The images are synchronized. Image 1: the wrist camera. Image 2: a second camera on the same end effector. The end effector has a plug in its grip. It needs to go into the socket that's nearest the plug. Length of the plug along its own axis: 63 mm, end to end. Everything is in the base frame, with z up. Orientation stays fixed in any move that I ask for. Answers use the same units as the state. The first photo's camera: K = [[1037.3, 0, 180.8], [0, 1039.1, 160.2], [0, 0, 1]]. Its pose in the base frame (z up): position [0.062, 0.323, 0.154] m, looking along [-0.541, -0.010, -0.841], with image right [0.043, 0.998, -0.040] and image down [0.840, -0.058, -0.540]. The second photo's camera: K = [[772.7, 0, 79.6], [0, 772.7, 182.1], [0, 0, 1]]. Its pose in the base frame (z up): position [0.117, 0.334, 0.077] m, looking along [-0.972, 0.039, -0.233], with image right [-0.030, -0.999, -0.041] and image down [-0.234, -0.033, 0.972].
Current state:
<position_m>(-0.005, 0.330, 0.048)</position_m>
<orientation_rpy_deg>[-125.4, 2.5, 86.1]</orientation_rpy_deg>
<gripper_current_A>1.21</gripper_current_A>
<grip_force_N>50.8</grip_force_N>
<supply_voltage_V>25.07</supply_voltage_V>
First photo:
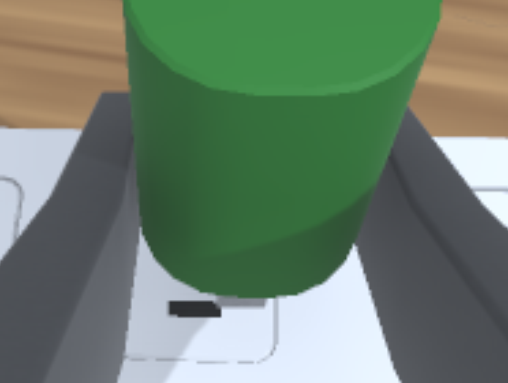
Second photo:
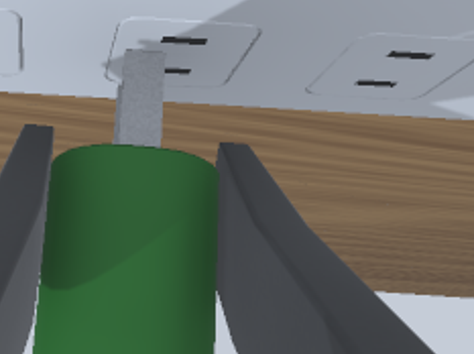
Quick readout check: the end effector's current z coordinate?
0.048

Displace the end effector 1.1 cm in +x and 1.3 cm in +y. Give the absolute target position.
(0.006, 0.343, 0.048)
